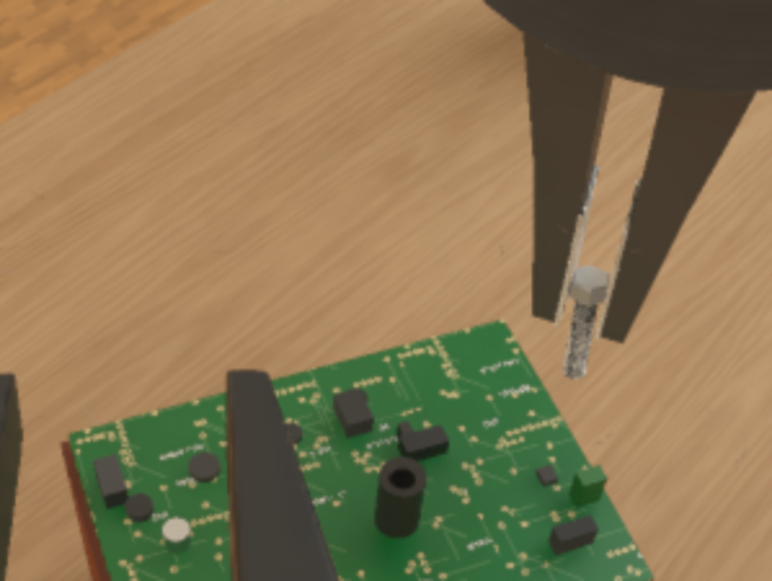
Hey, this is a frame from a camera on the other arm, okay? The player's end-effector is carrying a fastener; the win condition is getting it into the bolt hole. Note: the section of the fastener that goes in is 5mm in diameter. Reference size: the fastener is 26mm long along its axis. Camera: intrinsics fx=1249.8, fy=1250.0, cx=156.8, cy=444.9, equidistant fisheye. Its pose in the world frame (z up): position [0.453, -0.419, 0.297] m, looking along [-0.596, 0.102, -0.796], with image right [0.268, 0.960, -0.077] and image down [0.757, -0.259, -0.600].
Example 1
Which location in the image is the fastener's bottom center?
(573, 372)
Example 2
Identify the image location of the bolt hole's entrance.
(402, 476)
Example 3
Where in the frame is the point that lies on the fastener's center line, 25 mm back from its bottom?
(590, 281)
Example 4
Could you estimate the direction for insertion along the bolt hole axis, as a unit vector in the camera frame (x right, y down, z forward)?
[0.08, 0.60, 0.80]
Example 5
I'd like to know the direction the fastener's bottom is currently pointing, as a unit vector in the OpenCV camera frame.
[0.09, 0.69, 0.71]
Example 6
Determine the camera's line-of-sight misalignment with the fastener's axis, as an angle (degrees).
49°
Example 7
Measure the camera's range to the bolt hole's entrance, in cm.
26.6 cm
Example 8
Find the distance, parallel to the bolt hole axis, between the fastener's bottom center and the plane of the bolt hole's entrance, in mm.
13.6 mm
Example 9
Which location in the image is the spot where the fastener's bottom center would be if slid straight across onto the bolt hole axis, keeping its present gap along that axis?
(408, 437)
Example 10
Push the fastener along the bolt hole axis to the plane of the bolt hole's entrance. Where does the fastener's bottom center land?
(562, 411)
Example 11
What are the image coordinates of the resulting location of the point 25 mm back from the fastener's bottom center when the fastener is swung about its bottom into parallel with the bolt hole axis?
(595, 291)
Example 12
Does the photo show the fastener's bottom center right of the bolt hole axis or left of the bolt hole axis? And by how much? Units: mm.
right, 31.2 mm
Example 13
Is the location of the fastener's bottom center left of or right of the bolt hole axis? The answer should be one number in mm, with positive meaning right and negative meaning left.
31.2
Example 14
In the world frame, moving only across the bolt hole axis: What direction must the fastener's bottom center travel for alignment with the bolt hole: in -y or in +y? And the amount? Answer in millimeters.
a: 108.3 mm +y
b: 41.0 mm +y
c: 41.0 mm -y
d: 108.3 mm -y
c
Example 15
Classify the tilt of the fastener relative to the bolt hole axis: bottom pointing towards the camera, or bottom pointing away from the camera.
towards
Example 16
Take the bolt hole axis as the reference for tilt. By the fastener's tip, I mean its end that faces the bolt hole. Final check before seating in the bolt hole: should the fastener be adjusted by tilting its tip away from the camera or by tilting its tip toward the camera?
It should be adjusted by tilting its tip 7° away from the camera.
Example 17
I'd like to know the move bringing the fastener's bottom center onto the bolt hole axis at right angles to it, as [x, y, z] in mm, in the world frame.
[4.6, -41.0, 0.0]
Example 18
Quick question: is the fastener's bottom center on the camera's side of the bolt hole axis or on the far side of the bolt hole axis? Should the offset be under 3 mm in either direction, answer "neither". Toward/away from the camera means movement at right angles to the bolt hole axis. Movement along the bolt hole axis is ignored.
far side
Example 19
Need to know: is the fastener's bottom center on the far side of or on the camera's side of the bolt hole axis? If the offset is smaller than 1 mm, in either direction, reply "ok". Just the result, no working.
far side
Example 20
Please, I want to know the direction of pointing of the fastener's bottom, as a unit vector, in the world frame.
[0.12, -0.02, -0.99]
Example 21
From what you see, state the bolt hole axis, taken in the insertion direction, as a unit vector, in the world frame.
[0.00, 0.00, -1.00]
